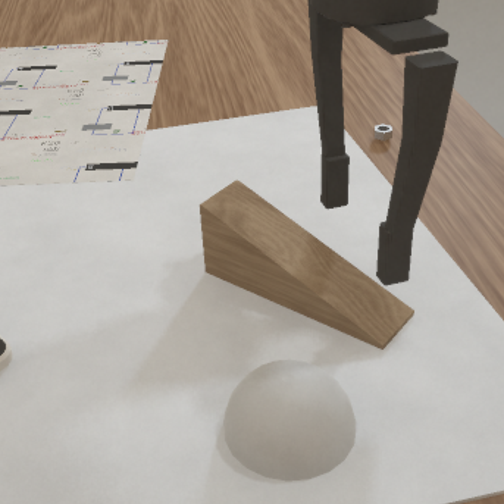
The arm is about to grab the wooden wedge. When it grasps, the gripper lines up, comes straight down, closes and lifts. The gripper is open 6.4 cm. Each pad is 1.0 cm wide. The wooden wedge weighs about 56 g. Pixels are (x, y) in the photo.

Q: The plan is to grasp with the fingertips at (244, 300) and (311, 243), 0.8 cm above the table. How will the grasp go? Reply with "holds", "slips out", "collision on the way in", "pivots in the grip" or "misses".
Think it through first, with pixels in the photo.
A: Way in: clear.
The fingers overlap it by 2.5 cm from their tips.
Width at the pads: 3.2 cm
Once gripped, the pads press on it head-on.
Weight: about 56 g
Center of mass: (278, 259), 0.0 cm horizontally from the middle of where it's gripped
The pads can hold that.
Answer: holds
